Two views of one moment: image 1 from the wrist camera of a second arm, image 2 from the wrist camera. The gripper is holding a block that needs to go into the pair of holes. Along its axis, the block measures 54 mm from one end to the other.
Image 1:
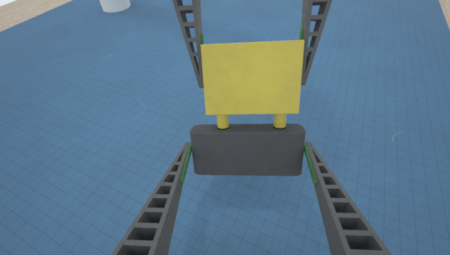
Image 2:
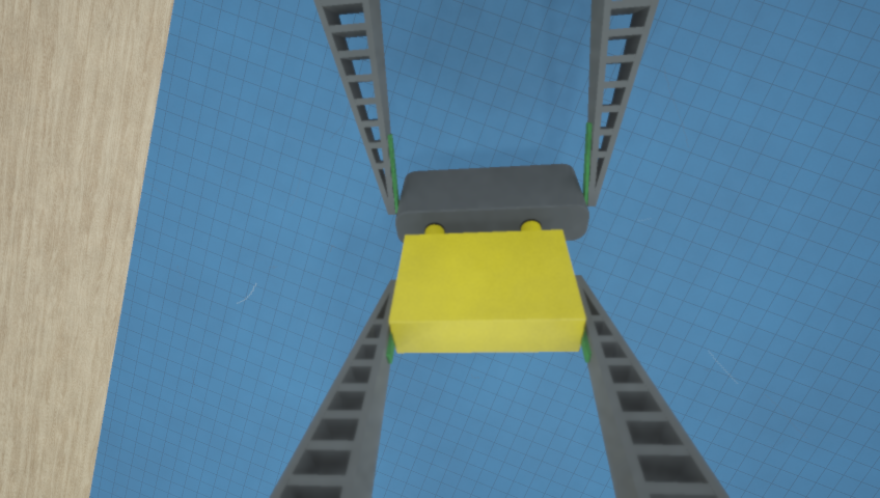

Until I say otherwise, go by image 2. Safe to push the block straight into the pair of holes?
Yes. It's lined up and straight, so slide it straight in.
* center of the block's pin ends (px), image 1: (251, 126)
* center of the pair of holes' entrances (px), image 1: (251, 127)
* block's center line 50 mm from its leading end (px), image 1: (251, 49)
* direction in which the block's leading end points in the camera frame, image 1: [0.04, 0.93, 0.35]
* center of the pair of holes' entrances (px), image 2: (482, 229)
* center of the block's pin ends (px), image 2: (482, 229)
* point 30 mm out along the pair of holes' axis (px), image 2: (483, 281)
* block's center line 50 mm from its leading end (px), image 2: (485, 327)
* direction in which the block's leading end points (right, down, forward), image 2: [0.06, -0.65, 0.76]
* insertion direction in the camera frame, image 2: [0.06, -0.65, 0.76]
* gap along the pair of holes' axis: 0.4 mm
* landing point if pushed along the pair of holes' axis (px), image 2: (482, 229)
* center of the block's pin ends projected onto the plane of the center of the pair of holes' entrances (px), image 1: (251, 127)
